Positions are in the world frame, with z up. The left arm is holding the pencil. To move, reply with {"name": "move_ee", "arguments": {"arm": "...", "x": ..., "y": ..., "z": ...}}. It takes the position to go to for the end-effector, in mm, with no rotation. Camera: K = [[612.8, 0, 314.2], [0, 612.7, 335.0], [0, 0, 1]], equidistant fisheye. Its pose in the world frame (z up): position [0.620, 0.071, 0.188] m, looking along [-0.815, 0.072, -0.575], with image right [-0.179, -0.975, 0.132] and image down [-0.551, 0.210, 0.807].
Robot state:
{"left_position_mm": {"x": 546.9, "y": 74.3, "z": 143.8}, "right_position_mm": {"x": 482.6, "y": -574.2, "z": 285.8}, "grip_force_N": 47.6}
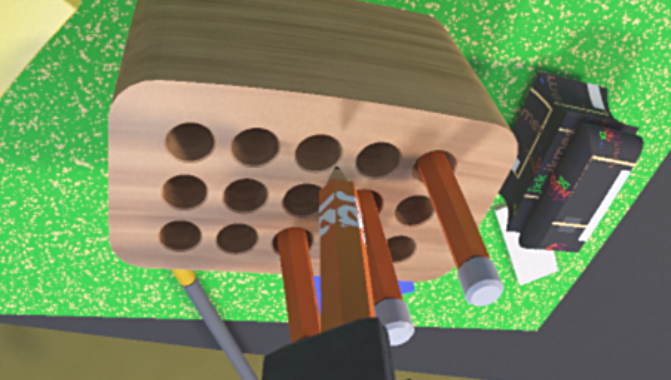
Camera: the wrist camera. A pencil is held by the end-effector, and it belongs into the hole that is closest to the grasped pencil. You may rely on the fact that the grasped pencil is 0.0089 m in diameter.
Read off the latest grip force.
47.6 N
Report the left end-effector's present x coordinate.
546.9 mm
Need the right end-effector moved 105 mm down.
{"name": "move_ee", "arguments": {"arm": "right", "x": 482.6, "y": -574.2, "z": 180.8}}
